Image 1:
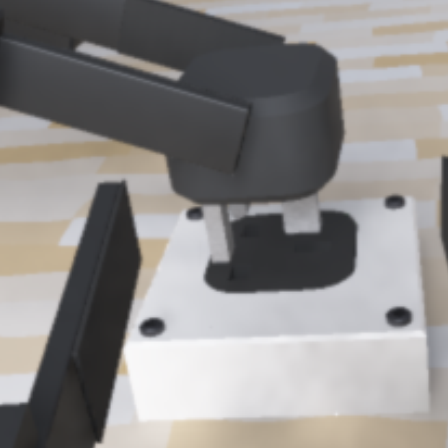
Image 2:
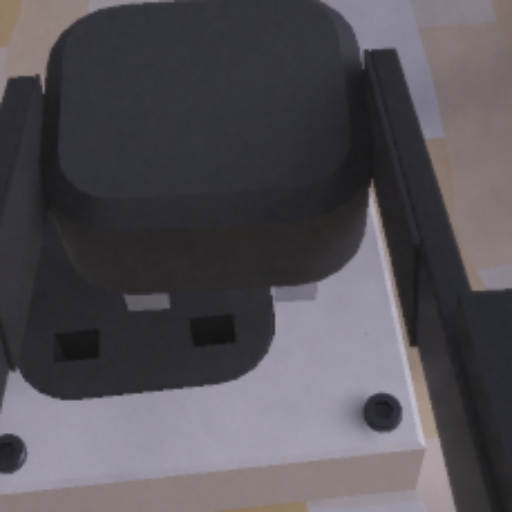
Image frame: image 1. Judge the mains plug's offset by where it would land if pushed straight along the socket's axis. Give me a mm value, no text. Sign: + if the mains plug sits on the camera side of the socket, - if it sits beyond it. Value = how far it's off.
13.8
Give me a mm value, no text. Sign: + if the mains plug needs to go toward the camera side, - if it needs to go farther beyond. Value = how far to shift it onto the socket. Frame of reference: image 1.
-13.8
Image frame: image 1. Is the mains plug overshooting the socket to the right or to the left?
left
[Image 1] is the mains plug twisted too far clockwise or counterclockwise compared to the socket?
clockwise
